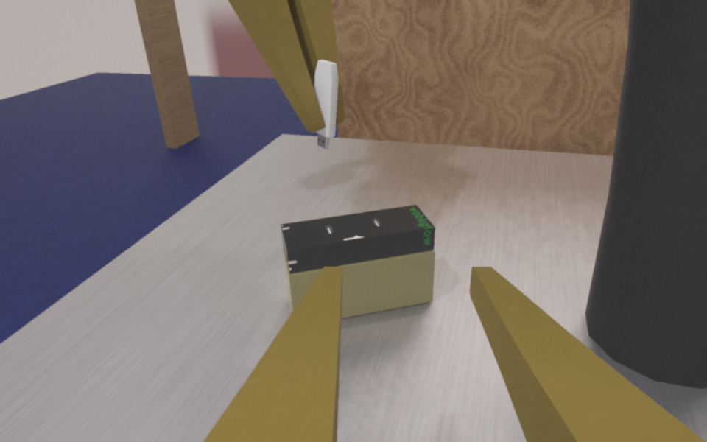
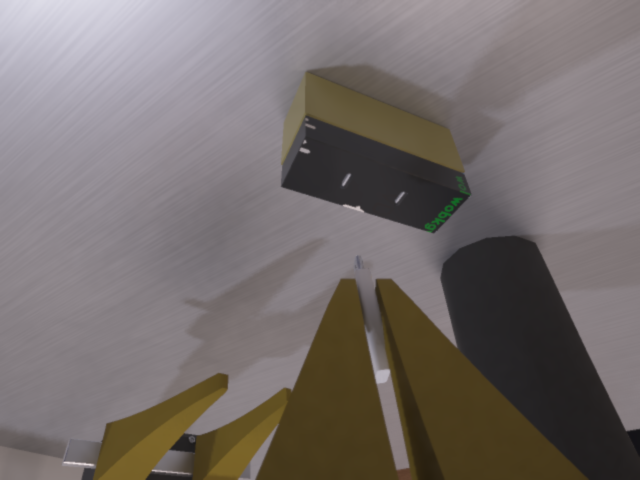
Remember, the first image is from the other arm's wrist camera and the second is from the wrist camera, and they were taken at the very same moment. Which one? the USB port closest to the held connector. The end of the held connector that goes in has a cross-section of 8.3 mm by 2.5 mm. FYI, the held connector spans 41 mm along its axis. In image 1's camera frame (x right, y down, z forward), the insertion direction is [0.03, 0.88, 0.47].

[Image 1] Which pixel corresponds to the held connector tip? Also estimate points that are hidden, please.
(323, 147)

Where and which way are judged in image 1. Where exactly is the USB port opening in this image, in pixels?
(329, 229)

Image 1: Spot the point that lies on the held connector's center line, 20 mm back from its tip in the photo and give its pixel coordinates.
(325, 106)

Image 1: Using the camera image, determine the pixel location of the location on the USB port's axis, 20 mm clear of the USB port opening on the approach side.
(327, 195)

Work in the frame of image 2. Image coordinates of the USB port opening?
(346, 181)

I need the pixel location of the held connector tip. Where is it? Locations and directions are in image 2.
(357, 261)

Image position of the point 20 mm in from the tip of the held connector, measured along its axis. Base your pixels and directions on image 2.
(368, 313)

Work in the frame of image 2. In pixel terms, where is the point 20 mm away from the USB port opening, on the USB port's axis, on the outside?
(349, 215)

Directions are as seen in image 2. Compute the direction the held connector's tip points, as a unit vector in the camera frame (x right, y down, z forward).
[-0.12, -0.78, 0.61]

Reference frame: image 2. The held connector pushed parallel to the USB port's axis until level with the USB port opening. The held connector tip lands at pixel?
(349, 176)

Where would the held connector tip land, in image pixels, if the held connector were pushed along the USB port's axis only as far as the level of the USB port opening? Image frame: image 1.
(328, 226)

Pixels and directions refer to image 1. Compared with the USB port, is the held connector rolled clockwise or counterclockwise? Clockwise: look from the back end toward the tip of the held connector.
counterclockwise

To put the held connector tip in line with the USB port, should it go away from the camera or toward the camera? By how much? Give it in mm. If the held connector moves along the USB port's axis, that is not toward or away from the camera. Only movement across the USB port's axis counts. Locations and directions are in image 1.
2.7 mm toward

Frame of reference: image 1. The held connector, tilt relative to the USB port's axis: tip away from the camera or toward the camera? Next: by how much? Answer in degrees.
1° toward

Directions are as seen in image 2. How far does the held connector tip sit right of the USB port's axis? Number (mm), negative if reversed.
1.4

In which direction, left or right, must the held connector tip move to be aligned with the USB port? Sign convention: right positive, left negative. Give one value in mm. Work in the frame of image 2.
-1.4
